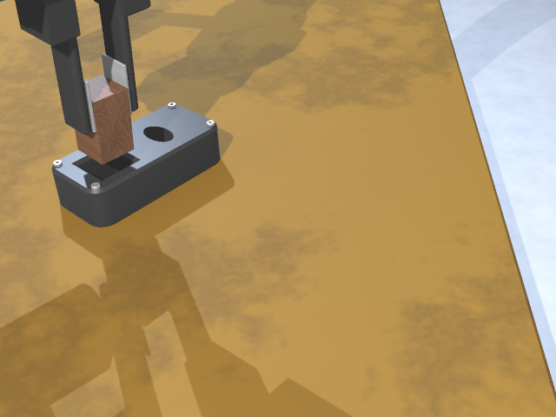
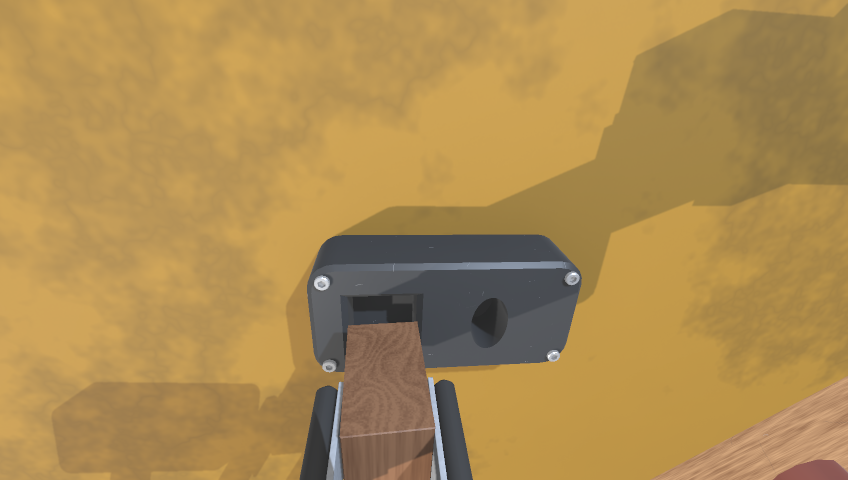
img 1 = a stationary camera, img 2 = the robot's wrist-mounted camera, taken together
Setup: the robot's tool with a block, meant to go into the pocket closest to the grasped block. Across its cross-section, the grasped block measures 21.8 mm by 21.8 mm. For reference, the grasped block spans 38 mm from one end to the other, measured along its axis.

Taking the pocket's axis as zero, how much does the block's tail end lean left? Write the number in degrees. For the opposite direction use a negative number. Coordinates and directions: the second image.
-2

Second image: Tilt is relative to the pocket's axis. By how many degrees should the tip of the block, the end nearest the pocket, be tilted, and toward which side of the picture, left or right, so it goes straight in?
2° to the right

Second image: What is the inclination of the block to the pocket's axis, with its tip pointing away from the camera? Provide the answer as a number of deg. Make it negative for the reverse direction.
-3

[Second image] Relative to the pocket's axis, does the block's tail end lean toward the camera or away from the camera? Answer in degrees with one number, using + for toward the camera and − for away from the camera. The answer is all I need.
-3

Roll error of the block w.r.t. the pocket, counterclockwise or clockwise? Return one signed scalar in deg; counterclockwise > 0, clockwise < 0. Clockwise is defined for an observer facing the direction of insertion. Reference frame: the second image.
0

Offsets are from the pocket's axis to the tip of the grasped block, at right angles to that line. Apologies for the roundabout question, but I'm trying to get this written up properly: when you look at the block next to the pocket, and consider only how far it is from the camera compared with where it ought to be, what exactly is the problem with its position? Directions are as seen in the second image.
It's too far from the camera

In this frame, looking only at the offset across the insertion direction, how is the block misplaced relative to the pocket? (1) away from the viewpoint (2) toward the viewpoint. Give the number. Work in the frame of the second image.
1

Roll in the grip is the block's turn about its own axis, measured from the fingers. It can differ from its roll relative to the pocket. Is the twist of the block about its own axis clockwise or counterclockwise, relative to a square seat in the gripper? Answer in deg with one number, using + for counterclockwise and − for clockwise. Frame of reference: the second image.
0

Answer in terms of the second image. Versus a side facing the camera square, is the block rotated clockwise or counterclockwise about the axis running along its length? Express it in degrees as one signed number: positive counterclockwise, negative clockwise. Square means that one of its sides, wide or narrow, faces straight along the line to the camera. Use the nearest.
-2
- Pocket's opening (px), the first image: (106,161)
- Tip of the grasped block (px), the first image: (106,149)
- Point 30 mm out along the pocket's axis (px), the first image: (96,114)
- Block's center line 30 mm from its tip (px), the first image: (99,101)
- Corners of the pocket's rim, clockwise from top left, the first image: (76,163), (109,145), (135,159), (102,178)
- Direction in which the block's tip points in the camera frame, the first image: [-0.02, 0.80, 0.60]
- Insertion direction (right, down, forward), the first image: [0.04, 0.80, 0.59]
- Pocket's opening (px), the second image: (382,327)
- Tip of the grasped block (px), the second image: (383,348)
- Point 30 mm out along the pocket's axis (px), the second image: (382,396)
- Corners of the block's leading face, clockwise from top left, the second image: (347,324), (417,321), (414,369), (351,374)
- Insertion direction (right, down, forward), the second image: [-0.11, -0.43, 0.90]
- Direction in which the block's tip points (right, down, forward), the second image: [-0.15, -0.47, 0.87]
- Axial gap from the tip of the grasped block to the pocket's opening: 8 mm
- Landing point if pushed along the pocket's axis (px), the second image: (383,332)
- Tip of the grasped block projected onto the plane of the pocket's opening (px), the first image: (108,162)
